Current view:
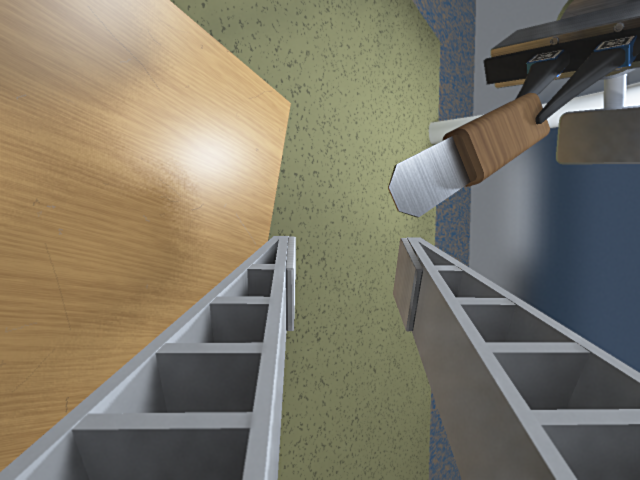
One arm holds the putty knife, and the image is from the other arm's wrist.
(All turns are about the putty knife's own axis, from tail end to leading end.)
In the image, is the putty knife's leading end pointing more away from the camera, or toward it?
toward
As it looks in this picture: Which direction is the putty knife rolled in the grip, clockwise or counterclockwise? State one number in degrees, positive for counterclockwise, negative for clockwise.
18
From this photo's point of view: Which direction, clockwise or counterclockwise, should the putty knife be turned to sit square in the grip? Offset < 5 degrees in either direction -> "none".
clockwise
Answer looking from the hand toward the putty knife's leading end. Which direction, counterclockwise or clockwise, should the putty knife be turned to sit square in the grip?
counterclockwise
